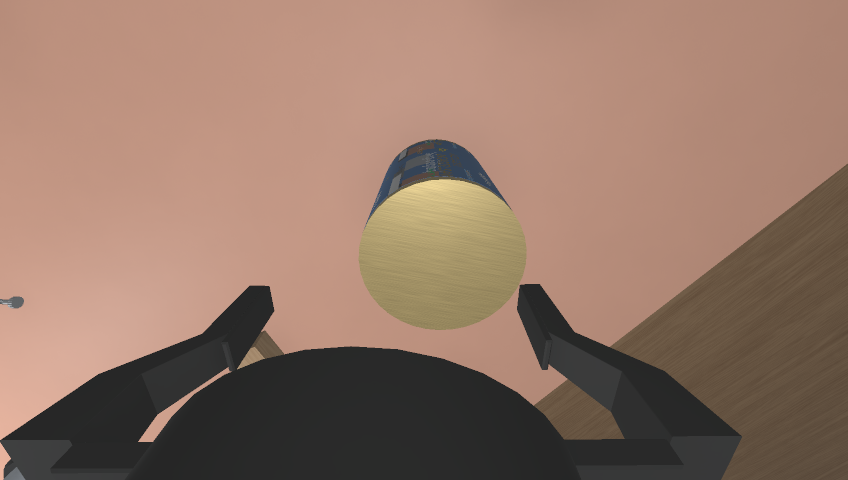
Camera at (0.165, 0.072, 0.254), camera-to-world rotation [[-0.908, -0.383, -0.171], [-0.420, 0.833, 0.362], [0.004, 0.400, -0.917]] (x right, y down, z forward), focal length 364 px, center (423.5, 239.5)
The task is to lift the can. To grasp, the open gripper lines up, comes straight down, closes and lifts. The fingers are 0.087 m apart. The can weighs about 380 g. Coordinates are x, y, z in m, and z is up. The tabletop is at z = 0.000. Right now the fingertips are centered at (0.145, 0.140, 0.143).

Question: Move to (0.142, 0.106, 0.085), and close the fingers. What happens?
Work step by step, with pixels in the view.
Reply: Open fingertips: (345, 176) and (531, 175)
Their height above the table: 0.085 m
Way in: clear.
The fingers overlap it by 0.025 m from their tips.
They meet a corner or a slope.
That's too steep for friction to hold.
Answer: It slips out as the fingers close.

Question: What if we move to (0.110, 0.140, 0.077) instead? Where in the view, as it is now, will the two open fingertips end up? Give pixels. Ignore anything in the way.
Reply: (382, 253) and (544, 253)

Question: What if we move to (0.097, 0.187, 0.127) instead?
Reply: (359, 393) and (546, 392)

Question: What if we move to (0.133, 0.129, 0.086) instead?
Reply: (345, 225) and (522, 224)

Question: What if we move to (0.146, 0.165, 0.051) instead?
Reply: (317, 246) and (459, 246)

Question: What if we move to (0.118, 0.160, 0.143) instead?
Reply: (325, 361) and (550, 360)

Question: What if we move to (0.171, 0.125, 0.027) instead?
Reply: (308, 161) and (448, 161)

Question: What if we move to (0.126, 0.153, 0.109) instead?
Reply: (333, 294) and (521, 293)

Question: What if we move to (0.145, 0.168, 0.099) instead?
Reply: (289, 293) and (465, 292)
